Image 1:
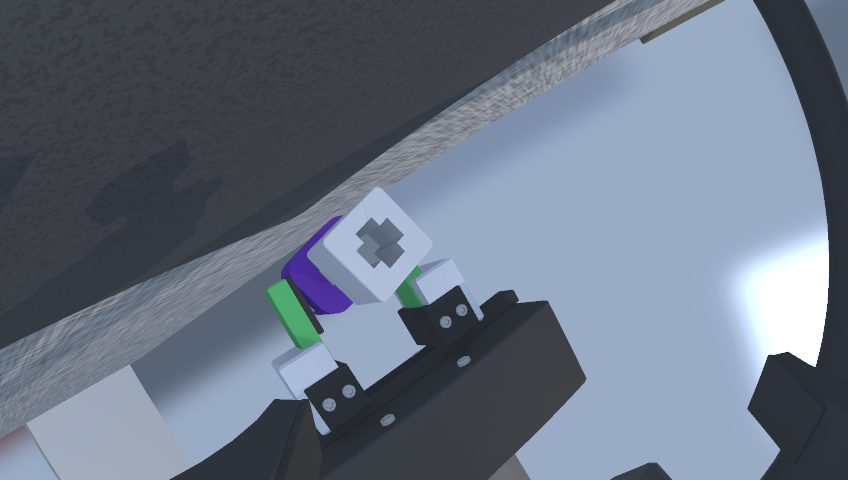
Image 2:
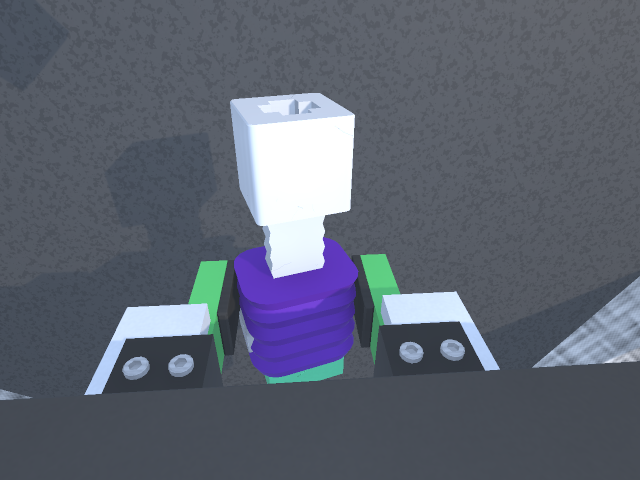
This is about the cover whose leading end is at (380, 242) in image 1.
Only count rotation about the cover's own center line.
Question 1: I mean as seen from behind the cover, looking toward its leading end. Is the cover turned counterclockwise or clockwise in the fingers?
Clockwise
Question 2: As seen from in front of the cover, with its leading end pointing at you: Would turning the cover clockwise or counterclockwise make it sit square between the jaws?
Clockwise
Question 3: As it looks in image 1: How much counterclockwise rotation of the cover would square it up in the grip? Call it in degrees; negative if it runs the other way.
-16
